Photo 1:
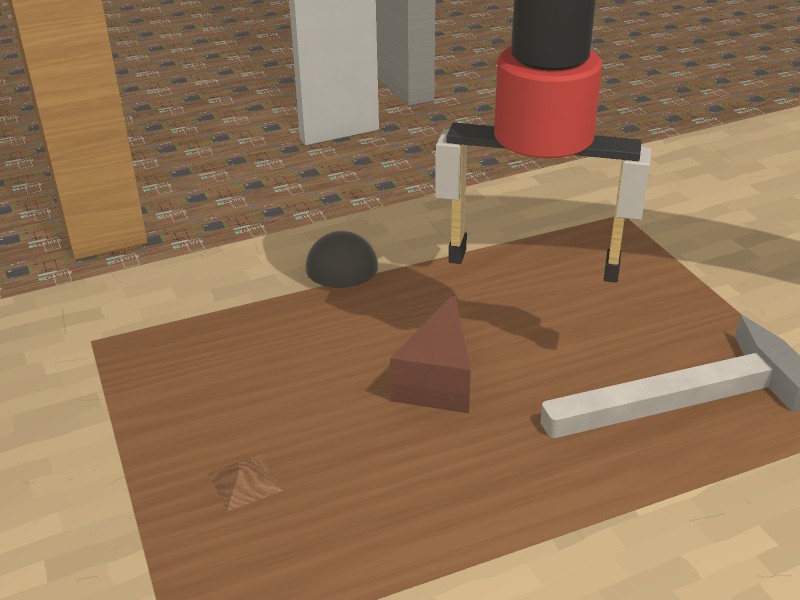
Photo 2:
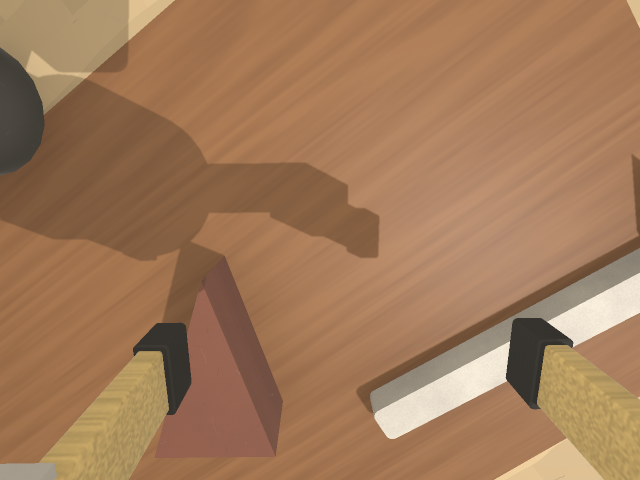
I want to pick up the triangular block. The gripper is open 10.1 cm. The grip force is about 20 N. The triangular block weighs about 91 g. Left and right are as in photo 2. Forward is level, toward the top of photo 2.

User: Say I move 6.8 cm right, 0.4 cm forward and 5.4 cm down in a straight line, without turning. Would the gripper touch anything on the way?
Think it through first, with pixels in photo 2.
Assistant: Path of the gripper's tip: (349, 352) to (487, 281)
Height above the table: 8.1 cm to 2.7 cm
Nothing is in the way.
Answer: No.
